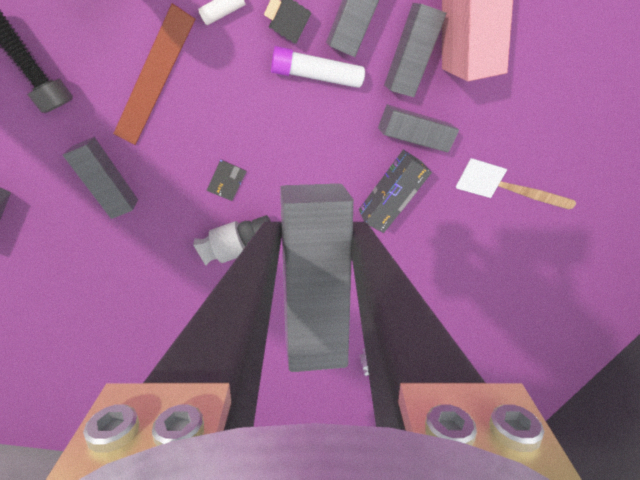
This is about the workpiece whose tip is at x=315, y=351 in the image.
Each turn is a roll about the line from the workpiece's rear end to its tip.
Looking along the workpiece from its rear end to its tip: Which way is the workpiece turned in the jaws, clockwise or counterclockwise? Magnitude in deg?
7° counterclockwise
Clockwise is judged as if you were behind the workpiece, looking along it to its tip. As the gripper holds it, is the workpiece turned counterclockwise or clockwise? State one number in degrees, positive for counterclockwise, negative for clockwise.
7
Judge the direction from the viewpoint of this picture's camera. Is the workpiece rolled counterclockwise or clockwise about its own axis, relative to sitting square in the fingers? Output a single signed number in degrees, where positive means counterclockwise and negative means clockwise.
7
